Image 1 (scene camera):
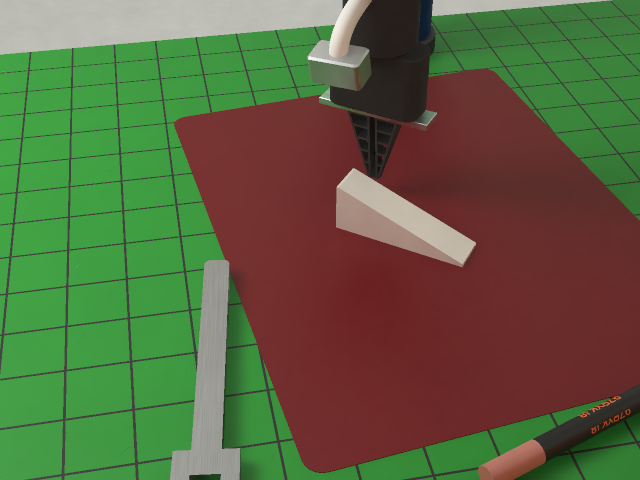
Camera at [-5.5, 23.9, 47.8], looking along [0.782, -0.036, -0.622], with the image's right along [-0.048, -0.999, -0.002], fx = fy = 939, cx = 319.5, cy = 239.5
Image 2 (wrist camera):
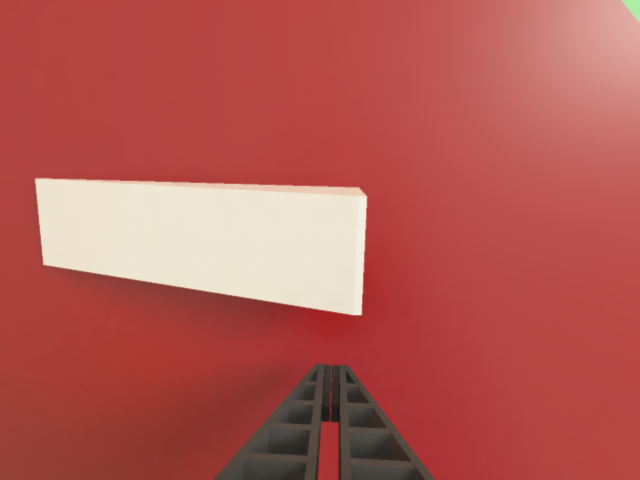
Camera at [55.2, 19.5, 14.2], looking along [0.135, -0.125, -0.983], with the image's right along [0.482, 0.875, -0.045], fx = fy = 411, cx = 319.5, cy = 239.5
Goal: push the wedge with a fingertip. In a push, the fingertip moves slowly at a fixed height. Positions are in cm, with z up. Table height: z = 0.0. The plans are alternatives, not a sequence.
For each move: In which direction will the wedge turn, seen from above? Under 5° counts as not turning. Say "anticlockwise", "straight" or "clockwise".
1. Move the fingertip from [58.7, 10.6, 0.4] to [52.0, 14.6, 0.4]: clockwise
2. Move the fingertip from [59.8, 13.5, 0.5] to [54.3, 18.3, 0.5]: anticlockwise
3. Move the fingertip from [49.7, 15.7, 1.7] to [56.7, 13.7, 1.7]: anticlockwise
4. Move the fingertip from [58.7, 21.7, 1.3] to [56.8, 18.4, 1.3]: straight
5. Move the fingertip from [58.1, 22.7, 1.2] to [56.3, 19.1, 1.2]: straight
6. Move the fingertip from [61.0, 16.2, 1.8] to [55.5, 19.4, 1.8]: anticlockwise
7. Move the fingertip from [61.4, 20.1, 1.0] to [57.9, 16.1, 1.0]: straight
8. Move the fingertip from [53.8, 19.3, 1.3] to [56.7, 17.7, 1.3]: clockwise
